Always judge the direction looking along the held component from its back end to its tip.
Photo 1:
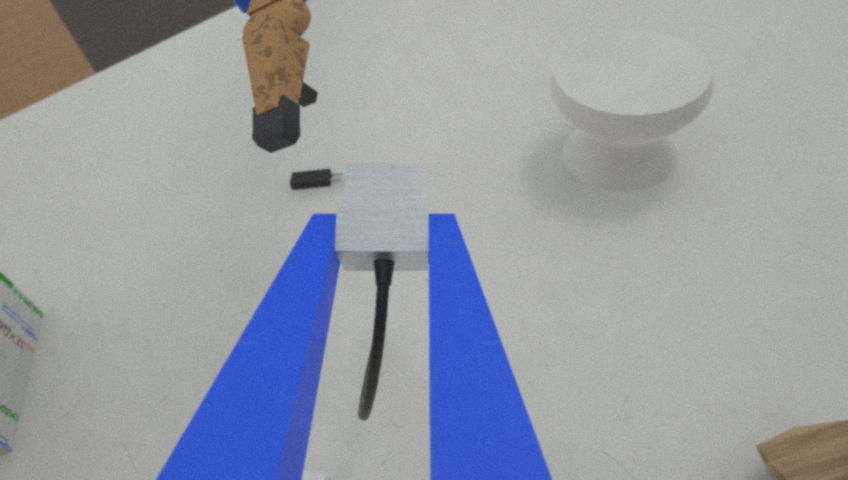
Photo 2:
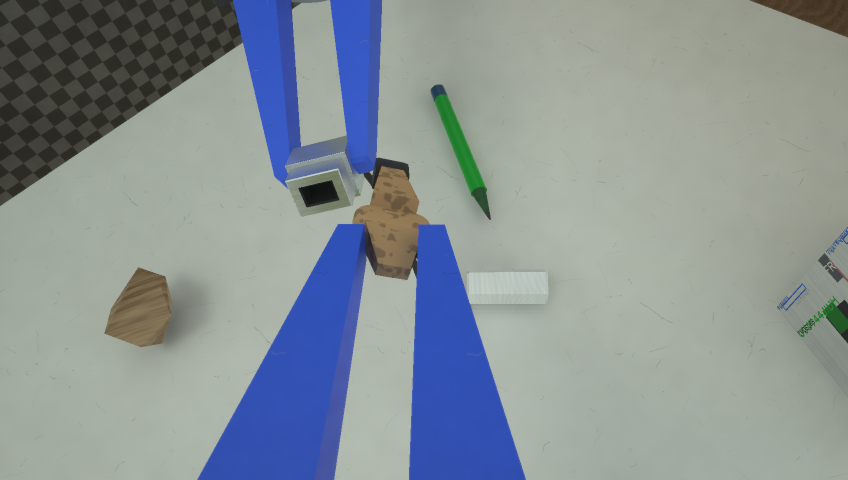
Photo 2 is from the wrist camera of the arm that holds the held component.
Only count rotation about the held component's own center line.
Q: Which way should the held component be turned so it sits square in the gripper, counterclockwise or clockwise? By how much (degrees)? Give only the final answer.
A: 14° counterclockwise
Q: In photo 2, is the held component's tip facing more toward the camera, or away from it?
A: away
